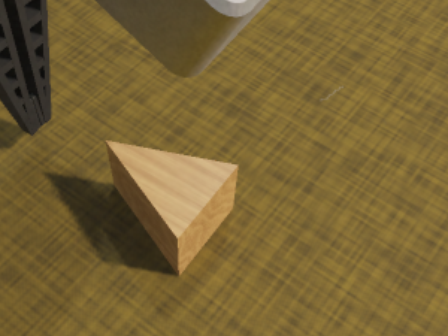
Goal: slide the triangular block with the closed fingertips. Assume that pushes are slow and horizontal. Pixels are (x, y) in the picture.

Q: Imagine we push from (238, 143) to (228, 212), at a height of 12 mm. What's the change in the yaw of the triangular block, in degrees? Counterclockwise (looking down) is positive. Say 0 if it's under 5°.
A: -38

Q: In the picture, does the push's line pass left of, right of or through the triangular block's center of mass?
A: Right of it

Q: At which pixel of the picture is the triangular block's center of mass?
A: (174, 201)
